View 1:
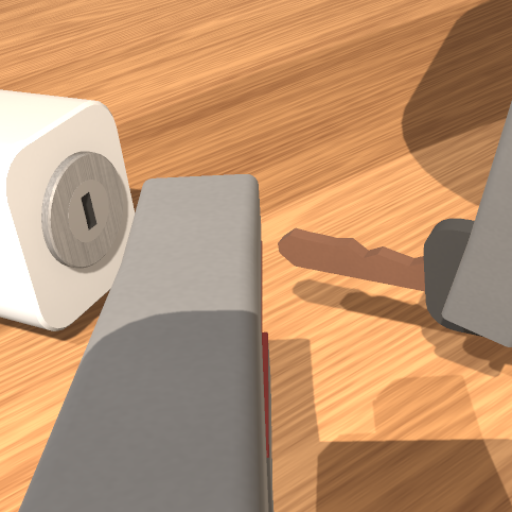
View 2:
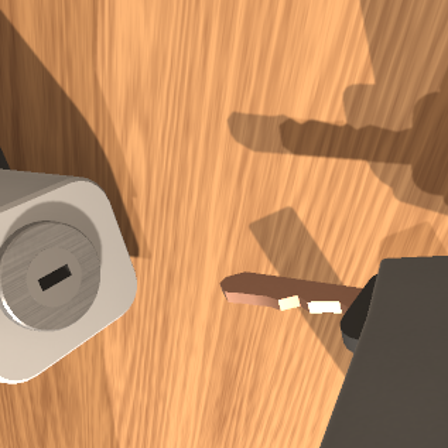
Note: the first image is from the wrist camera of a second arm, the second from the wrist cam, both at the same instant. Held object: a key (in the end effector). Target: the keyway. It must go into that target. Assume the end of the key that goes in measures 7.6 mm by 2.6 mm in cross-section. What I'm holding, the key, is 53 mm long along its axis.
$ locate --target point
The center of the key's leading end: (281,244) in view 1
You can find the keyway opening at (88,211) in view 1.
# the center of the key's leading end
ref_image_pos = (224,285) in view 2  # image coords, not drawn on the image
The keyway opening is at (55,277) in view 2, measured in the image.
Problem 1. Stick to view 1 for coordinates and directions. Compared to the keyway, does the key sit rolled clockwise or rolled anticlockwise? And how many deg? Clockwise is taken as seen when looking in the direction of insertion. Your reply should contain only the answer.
anticlockwise, 5°
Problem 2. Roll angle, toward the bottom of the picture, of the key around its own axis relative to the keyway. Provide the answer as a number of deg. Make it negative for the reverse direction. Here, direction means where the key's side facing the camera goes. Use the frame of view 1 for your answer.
+5
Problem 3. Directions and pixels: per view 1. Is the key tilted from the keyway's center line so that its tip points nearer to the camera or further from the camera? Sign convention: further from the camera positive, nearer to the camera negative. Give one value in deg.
0
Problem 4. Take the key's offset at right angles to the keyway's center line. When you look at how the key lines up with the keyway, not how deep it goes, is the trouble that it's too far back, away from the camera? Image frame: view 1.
Yes
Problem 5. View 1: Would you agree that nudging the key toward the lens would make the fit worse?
No
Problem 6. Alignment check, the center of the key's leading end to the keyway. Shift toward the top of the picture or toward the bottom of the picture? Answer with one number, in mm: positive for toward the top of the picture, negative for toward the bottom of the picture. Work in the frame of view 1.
-1
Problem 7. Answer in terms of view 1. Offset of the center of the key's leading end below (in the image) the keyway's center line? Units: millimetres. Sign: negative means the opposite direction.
-1
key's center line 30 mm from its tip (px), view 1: (427,271)
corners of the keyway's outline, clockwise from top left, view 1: (80,197), (89,191), (97,224), (88,230)
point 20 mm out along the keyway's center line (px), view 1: (165,225)
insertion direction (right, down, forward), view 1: [-0.87, -0.19, 0.45]
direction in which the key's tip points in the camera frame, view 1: [-0.87, -0.19, 0.45]
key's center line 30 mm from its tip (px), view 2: (357,305)
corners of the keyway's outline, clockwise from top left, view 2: (37,280), (67,263), (71,274), (42,291)
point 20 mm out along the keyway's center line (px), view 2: (126,288)
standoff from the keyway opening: 45 mm
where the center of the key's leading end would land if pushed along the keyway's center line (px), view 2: (55,259)
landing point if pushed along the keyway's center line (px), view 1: (100,210)
